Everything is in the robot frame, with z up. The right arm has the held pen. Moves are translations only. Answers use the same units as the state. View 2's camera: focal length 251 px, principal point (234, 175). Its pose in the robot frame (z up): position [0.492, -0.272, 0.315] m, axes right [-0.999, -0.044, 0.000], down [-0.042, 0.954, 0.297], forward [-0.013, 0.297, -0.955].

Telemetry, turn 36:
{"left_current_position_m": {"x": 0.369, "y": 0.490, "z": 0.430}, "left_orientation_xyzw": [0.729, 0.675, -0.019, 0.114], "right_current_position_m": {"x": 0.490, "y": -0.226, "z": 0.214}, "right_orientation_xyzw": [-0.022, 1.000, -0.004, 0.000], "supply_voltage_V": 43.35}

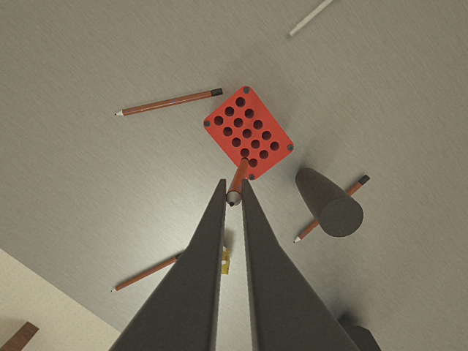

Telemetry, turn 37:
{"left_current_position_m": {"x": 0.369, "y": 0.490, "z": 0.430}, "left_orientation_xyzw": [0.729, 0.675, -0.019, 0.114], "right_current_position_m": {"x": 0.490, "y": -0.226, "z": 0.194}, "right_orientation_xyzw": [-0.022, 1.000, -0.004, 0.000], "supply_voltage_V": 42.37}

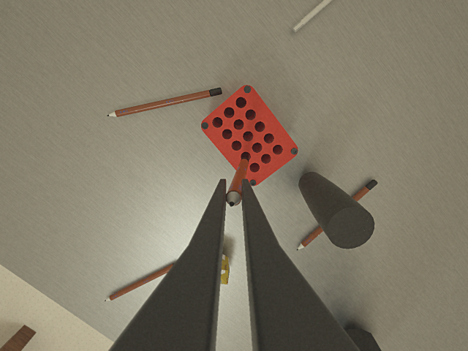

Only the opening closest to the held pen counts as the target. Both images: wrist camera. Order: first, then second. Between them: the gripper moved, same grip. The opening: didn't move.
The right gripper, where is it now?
{"x": 0.490, "y": -0.226, "z": 0.194}
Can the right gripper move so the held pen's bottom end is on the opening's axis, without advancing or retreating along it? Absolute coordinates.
{"x": 0.489, "y": -0.229, "z": 0.194}
